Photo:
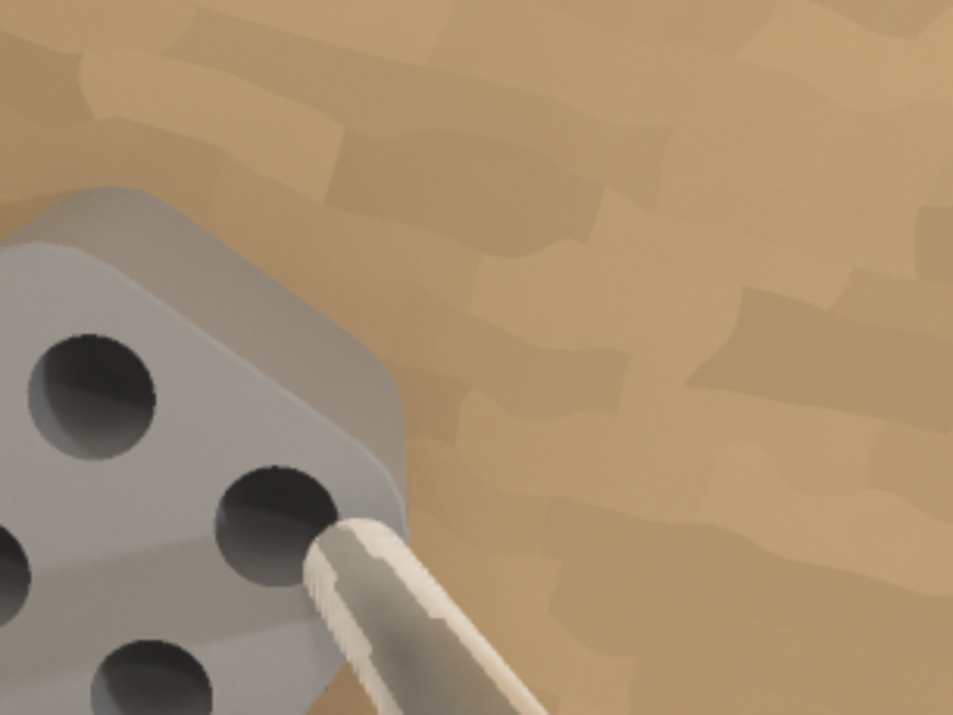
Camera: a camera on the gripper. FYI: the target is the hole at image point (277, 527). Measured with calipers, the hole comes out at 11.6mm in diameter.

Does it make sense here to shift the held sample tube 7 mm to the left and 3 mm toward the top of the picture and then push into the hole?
No. Tilt the held sample tube's rear end 10 deg to the left, pivoting on its tip. Then make that move, and slide it straight in.
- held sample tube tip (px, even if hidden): x=355, y=568
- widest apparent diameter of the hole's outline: 126 px
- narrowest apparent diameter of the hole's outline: 121 px
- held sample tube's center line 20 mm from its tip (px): x=395, y=624
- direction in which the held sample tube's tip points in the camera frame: [-0.19, -0.25, 0.95]

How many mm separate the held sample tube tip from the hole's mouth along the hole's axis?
Unclear when looking along the axis: about 1 to 22 mm. A look from the side would settle it.
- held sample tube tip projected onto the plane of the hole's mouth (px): x=355, y=557
